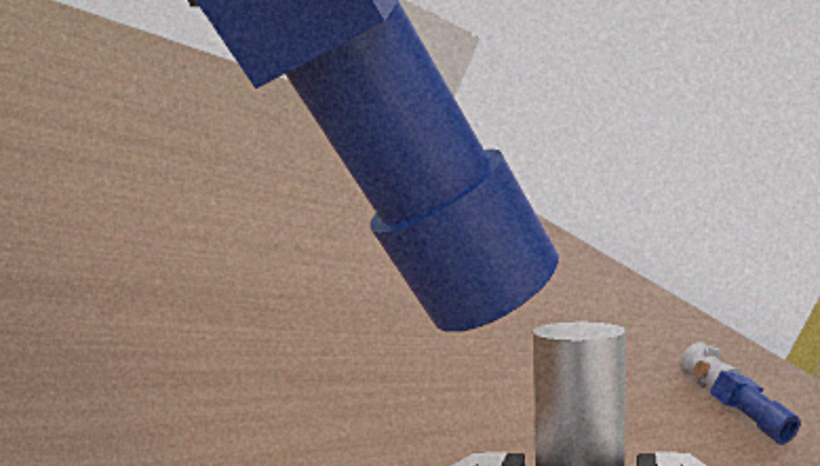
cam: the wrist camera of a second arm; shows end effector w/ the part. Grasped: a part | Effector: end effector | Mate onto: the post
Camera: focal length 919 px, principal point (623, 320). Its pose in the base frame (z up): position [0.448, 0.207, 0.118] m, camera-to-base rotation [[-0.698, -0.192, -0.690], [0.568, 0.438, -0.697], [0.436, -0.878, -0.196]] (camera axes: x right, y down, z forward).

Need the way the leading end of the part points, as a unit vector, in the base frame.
[-0.77, 0.26, -0.59]
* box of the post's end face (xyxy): [532, 322, 625, 340]
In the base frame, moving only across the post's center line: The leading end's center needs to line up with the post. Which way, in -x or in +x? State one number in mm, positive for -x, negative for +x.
5
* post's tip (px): (579, 330)
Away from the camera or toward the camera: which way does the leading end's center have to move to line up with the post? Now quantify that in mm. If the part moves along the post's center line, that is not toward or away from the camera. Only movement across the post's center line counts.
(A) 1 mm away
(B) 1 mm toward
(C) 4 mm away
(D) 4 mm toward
D
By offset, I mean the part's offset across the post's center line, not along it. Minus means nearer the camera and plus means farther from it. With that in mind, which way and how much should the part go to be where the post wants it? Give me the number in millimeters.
-4 mm
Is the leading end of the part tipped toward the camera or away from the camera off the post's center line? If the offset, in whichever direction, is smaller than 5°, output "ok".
away
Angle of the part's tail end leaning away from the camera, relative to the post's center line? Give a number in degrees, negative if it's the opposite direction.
-17.6
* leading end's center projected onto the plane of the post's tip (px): (498, 325)
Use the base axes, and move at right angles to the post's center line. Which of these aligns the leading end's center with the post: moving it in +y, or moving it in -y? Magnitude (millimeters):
+y, 8 mm
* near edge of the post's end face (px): (581, 340)
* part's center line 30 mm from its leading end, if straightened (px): (490, 43)
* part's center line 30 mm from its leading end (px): (366, 76)
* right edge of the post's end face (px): (625, 329)
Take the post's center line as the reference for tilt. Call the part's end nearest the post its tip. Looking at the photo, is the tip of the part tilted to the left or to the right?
To the right.
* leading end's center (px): (497, 288)
